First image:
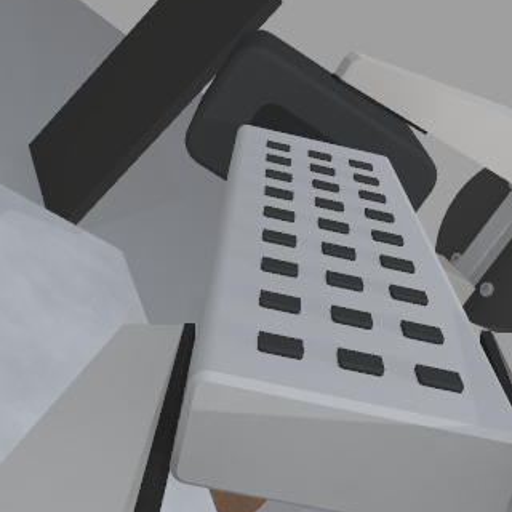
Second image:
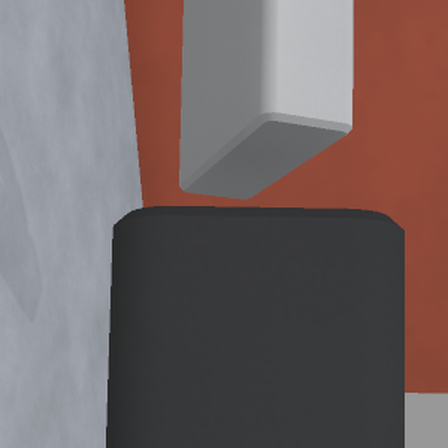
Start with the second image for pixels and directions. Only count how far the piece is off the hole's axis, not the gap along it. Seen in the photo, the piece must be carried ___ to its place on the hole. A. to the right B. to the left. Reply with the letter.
B

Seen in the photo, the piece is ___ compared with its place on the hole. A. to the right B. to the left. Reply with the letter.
A

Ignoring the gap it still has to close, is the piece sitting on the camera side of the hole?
No

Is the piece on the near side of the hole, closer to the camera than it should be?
No
